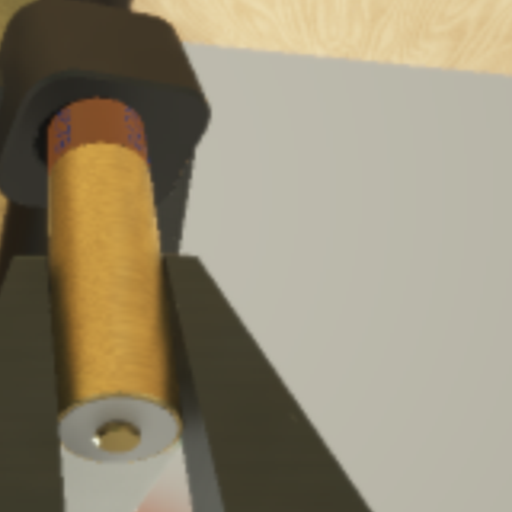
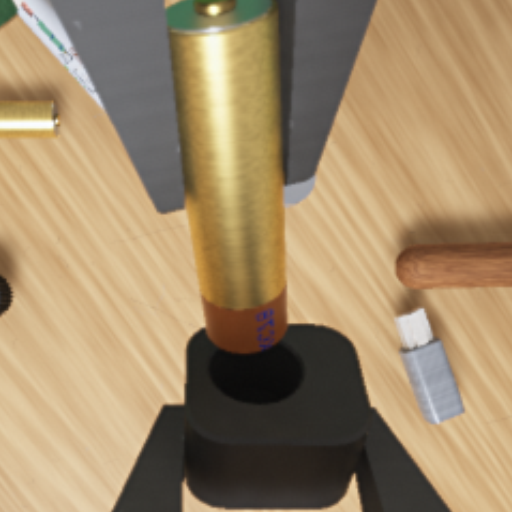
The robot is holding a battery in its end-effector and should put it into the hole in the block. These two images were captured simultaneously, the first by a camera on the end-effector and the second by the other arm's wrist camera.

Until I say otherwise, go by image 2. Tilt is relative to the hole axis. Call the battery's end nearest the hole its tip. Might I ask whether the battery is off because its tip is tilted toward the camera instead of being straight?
No
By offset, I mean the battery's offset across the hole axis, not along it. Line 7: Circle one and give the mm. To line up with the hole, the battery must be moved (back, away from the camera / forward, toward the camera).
Forward, toward the camera, 5.1 mm
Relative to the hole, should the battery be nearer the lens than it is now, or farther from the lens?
Nearer
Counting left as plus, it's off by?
2.4 mm
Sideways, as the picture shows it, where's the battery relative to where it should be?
Too far left
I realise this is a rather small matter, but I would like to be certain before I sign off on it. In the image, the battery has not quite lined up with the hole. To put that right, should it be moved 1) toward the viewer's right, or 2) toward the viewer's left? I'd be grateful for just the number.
1
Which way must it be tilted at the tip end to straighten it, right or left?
left
